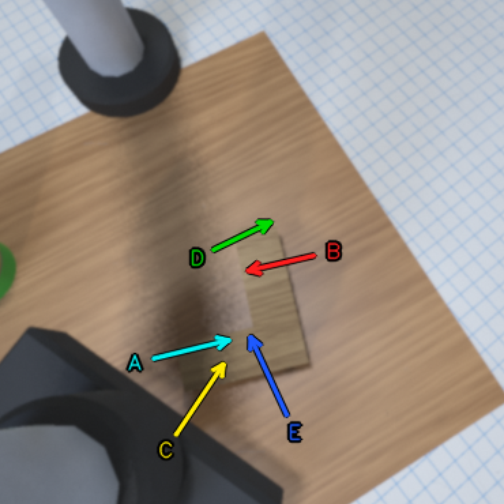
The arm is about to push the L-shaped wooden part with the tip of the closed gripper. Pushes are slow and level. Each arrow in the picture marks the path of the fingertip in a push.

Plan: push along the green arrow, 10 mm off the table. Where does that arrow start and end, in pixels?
From (213, 249) to (270, 222)

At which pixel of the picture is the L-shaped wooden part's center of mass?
(255, 317)

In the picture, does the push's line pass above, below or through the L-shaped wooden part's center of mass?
Above it

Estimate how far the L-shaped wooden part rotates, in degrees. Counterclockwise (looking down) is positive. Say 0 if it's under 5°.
-21
